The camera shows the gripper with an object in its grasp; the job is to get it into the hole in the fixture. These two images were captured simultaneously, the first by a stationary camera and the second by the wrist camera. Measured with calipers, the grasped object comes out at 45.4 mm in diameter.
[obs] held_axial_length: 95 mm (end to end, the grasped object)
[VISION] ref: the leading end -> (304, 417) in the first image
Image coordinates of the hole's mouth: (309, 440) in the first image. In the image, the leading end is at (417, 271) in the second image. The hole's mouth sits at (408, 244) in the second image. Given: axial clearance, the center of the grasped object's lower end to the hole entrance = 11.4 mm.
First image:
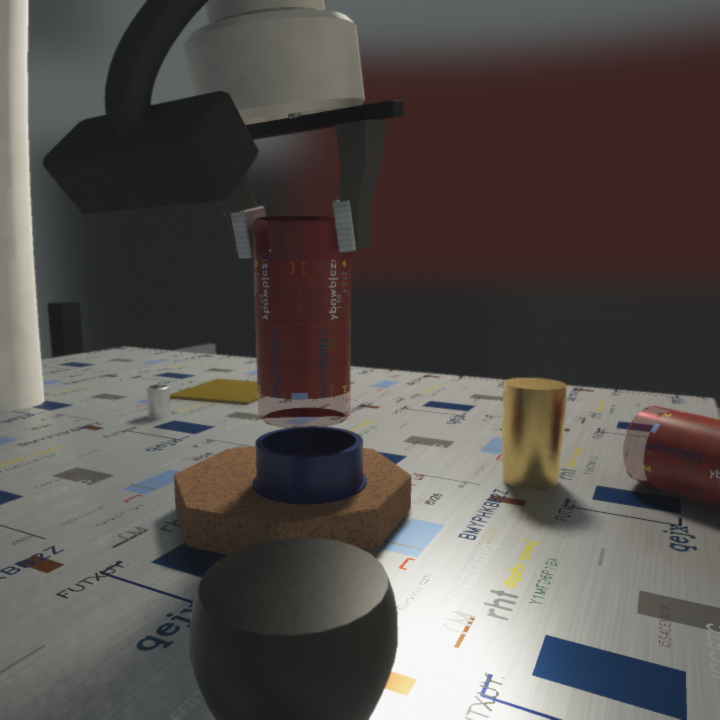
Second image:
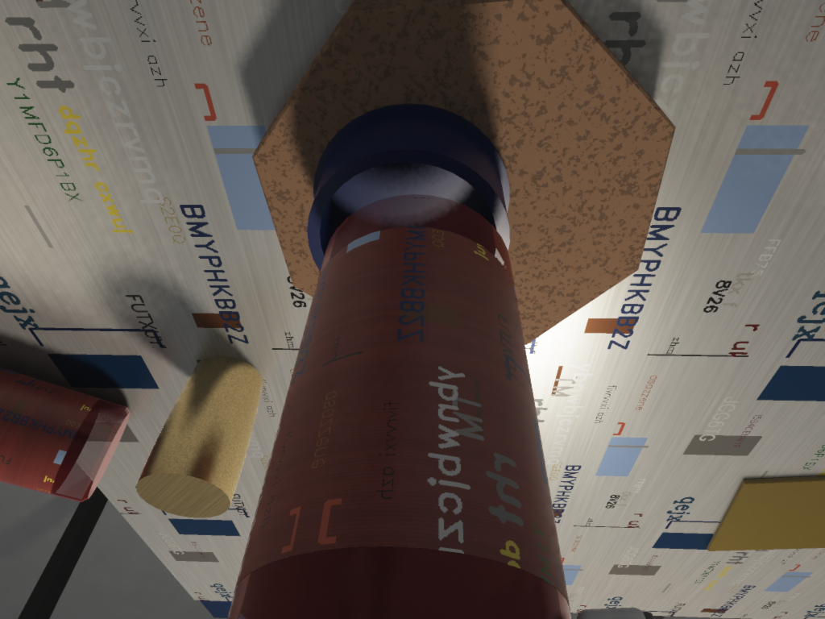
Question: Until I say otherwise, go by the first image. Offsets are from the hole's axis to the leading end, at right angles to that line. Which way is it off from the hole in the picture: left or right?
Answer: Left

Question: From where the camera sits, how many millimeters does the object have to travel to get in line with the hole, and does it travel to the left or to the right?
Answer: 2.2 mm, to the right

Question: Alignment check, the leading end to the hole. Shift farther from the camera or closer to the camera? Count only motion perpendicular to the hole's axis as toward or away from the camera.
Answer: closer

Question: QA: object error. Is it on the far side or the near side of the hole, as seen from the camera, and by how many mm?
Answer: Far side, 1.5 mm

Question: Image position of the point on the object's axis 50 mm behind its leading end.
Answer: (303, 316)

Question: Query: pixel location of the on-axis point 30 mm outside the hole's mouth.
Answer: (308, 380)

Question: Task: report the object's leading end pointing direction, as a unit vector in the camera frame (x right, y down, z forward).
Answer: [0.00, 0.98, 0.17]

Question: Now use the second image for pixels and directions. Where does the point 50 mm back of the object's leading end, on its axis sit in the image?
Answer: (408, 449)

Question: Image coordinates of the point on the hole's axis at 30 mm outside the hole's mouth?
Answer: (402, 323)

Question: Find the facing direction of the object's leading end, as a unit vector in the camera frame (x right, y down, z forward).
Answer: [0.04, -0.68, 0.73]

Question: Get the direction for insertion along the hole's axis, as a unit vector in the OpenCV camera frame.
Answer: [0.04, -0.68, 0.73]

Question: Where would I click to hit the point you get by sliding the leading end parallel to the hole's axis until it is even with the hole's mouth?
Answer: (418, 244)

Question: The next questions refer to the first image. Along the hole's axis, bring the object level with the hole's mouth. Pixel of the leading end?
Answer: (305, 439)
